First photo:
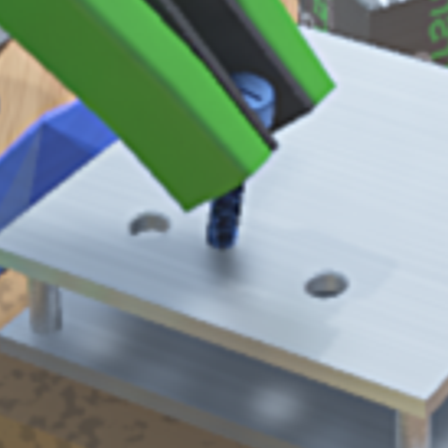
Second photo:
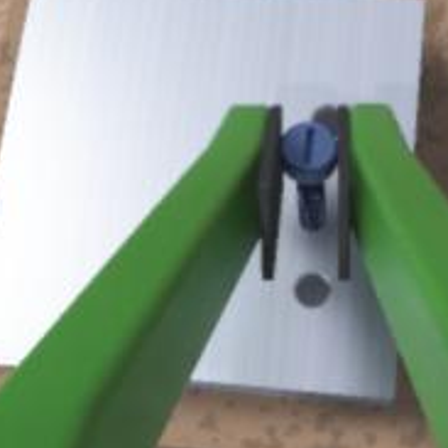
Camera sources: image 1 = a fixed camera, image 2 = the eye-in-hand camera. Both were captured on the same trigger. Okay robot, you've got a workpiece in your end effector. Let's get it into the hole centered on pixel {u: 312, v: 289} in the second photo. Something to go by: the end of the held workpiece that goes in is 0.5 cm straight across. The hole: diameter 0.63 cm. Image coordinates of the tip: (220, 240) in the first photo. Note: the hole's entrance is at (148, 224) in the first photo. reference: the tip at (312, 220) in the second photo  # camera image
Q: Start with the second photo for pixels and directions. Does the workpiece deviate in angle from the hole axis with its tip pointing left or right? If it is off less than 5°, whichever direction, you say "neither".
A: neither

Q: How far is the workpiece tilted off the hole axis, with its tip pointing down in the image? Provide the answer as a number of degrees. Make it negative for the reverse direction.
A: 11

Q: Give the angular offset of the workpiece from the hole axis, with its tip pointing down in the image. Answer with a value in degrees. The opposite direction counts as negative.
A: 11

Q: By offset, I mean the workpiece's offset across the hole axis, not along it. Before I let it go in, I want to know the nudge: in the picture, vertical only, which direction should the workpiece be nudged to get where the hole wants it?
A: Down

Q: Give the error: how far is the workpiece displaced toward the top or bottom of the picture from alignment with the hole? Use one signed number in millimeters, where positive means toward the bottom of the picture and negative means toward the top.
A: -13 mm
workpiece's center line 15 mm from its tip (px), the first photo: (232, 163)
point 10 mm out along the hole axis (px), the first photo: (144, 169)
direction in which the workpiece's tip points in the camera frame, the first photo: [-0.15, 0.81, 0.56]
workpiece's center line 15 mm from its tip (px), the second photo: (310, 183)
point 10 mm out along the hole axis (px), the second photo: (310, 279)
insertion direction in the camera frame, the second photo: [0.02, 0.28, 0.96]
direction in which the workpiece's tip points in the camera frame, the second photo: [0.00, 0.46, 0.89]
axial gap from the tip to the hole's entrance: 1 mm
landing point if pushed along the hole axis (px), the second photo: (312, 221)
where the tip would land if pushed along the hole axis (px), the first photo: (221, 243)

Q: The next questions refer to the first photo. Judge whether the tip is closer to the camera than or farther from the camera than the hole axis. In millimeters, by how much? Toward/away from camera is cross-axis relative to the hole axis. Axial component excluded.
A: 7 mm closer

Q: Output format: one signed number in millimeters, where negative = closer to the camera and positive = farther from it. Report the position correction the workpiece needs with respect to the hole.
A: 7
